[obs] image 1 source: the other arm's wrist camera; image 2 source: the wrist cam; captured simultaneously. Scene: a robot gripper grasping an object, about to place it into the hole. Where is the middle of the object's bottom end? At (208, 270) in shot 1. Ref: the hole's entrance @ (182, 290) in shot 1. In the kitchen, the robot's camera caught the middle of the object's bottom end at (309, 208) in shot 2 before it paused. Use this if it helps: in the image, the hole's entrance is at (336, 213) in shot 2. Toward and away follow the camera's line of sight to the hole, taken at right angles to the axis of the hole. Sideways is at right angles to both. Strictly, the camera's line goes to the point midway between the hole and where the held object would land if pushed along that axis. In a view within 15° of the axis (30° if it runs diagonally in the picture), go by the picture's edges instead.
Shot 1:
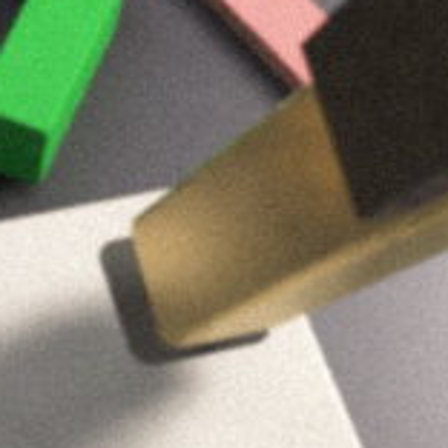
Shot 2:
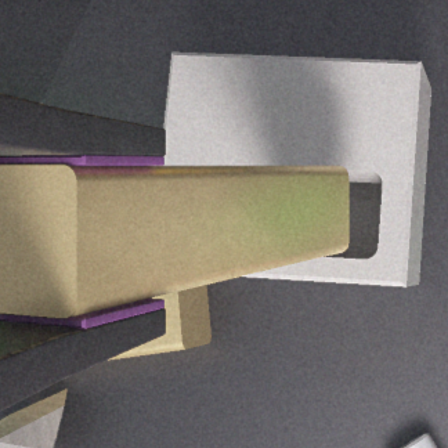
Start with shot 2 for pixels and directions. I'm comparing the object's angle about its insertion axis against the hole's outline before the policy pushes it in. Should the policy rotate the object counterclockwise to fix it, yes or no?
No.
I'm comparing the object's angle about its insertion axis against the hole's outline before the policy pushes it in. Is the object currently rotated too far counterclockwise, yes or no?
Yes.
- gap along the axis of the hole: 16 mm
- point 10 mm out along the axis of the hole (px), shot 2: (329, 210)
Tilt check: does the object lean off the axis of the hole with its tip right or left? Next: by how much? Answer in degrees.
right, 15.0°
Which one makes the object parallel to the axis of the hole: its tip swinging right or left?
left
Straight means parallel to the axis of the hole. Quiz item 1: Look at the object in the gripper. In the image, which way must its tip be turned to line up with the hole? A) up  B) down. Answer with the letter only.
B
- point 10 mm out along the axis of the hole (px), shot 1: (193, 266)
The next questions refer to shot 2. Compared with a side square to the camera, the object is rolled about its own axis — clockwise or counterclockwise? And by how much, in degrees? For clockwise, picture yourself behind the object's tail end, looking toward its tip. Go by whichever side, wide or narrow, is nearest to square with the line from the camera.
clockwise, 6.5°
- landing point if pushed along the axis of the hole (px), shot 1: (190, 310)
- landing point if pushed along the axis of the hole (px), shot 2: (323, 212)
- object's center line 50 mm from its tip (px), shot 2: (195, 220)
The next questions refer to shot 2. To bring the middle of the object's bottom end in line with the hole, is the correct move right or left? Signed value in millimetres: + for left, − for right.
-4
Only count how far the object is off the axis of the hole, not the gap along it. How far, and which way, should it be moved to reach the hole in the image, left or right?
4 mm right
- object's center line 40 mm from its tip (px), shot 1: (322, 202)
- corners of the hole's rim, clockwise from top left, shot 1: (92, 243), (226, 216), (276, 340), (136, 370)
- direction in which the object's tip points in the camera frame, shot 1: [-0.19, 0.30, 0.93]
